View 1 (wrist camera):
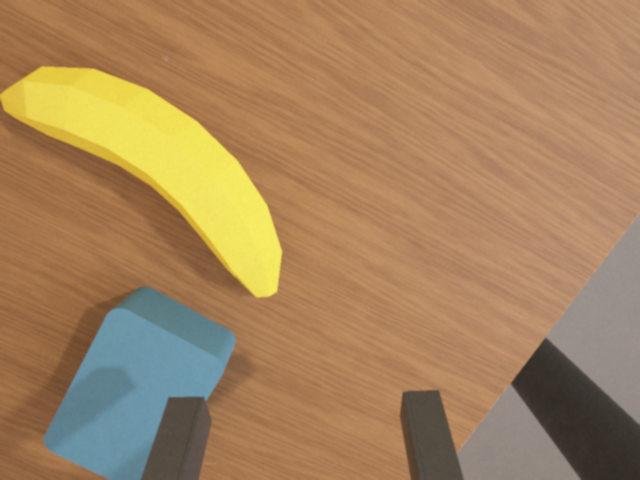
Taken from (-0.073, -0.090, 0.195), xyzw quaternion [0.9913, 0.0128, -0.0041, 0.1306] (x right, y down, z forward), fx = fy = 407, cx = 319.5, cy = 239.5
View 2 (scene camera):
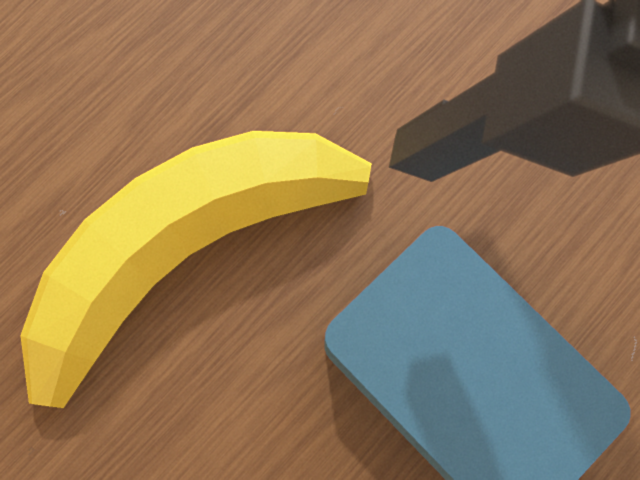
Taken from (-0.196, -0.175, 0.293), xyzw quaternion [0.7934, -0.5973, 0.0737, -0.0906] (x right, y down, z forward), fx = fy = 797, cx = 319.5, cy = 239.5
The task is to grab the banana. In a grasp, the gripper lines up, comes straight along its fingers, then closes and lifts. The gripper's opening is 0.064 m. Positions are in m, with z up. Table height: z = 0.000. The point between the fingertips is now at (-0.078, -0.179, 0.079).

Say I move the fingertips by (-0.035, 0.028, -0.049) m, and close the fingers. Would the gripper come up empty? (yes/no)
yes
